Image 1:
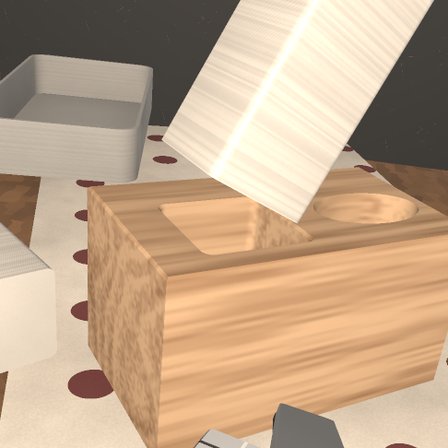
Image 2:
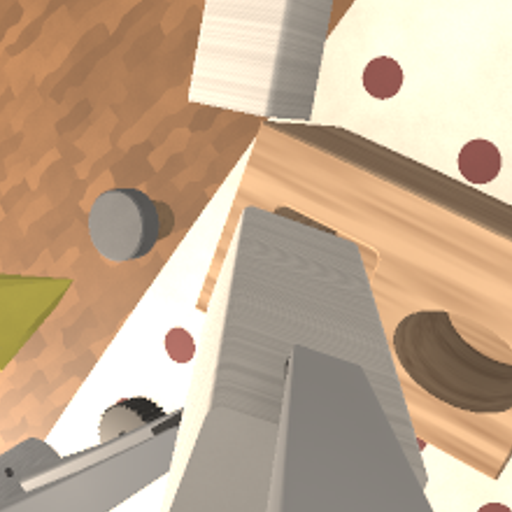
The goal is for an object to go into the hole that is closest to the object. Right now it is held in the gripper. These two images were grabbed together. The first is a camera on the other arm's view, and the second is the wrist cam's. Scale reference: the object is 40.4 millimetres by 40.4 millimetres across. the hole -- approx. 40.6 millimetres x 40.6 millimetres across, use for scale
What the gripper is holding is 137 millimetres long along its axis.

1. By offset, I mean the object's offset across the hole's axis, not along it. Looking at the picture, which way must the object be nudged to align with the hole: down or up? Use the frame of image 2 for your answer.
Down
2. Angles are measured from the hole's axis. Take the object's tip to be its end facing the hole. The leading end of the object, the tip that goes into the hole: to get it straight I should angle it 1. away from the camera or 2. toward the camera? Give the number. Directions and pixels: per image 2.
2
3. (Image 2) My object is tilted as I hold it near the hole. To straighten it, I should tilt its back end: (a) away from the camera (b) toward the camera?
a
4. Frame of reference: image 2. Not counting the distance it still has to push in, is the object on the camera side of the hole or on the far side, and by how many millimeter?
On the far side, 1 mm.
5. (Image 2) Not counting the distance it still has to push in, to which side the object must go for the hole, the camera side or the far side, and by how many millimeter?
To the camera side, 1 mm.
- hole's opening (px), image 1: (234, 222)
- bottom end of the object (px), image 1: (229, 181)
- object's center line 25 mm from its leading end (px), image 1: (267, 116)
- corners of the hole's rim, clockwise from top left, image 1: (158, 205), (256, 196), (314, 239), (207, 254)
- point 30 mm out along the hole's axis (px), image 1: (243, 139)
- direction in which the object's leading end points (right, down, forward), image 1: [-0.52, 0.84, 0.14]
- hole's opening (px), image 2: (307, 280)
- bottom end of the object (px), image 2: (282, 279)
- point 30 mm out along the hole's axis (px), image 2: (266, 293)
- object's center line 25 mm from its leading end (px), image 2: (282, 306)
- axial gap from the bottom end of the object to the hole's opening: 15 mm
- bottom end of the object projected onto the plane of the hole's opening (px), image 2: (302, 273)
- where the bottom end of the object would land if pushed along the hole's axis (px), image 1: (225, 221)
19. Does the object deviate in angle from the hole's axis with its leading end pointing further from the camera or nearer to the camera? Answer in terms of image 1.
nearer
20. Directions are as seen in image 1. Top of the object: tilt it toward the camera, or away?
Toward
